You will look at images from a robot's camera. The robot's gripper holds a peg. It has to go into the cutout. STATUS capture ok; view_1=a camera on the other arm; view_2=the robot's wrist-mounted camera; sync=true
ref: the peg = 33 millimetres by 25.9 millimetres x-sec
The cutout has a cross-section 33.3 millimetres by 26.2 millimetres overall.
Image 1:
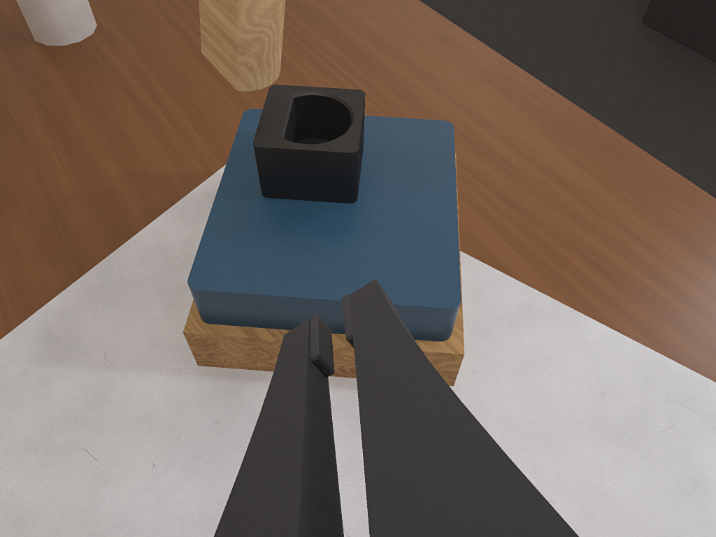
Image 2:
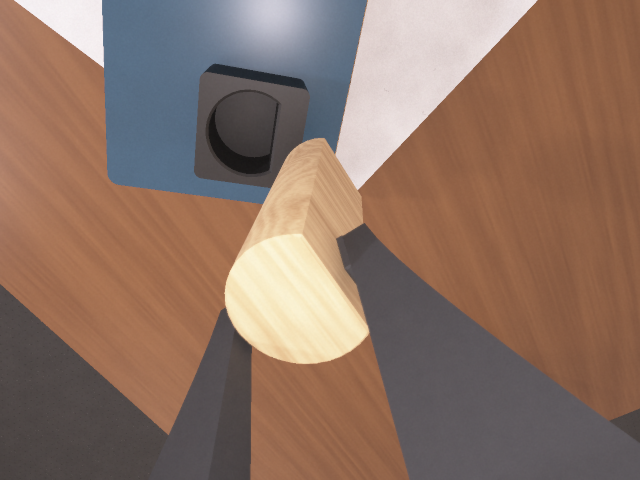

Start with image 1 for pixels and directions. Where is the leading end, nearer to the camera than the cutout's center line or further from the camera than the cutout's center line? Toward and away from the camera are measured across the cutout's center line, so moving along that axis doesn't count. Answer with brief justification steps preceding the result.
Image 1: leading end at x=239, y=66, cutout at x=311, y=116
Image 2: leading end at x=322, y=179, cutout at x=250, y=135
Let g be the gap along the axis, d the offset away from image 1's camera, and s the offset to the right in image 1
s ≈ -27.0 mm
In image 1 it looks 20.6 mm out along the axis: 0.8 g + 0.6 d + 0.04 s = 20.6
In image 2 it looks 11.2 mm out along the axis: 0.25 g + 0.93 d + 0.27 s = 11.2
Solving: g = 15.3 mm, d = 15.8 mm
Final answer: Further
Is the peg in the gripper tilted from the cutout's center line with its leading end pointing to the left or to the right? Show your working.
Leading end at x=239, y=66
20 mm back along its center line: x=239, y=20
If it were straight, that would be at x=231, y=19
The difference has a component of 8.4 px to the right
At about 2.68 px/mm, that's 8.4 / 2.68 = 3.1 mm
Its tail end leans asin(3.1 / 20) = 9° that way, so its leading end points to the left
Final answer: Left
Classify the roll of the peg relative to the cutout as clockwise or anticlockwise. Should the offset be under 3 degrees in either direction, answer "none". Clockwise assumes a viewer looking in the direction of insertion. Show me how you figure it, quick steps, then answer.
Across its leading end, its midline runs from x=212, y=74 to x=265, y=59
Matched to the cutout, that would run from x=208, y=60 to x=269, y=73
So it's rolled about 43° anticlockwise
Final answer: Anticlockwise
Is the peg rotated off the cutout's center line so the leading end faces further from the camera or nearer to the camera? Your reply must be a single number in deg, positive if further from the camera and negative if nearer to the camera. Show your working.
Leading end at x=239, y=66
20 mm back along its center line: x=239, y=20
If it were straight, that would be at x=231, y=19
The difference has a component of 1.3 px nearer to the camera
At about 1.35 px/mm, that's 1.3 / 1.35 = 1.0 mm
Its tail end leans asin(1.0 / 20) = 3° that way, so its leading end points further from the camera
Final answer: 3
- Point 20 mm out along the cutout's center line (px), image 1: x=309, y=73
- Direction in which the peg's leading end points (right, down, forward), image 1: [-0.17, 0.58, 0.79]
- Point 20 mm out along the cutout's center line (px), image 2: x=248, y=149
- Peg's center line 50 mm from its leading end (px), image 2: x=313, y=233
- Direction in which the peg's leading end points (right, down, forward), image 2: [0.08, -0.43, 0.90]
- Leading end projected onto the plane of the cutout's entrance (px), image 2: x=319, y=167
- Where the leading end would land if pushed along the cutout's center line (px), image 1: x=244, y=99
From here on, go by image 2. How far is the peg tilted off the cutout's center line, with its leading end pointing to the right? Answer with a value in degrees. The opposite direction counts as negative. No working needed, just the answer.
9
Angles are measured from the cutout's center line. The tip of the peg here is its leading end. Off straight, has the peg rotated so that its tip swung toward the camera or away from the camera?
Away from the camera
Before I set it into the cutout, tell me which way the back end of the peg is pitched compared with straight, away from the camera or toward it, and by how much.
Toward the camera by 3°
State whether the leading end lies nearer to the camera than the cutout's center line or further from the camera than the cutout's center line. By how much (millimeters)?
Further, 15.9 mm
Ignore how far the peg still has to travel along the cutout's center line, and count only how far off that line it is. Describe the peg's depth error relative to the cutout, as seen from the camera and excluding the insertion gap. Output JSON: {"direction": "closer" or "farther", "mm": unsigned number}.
{"direction": "farther", "mm": 15.9}
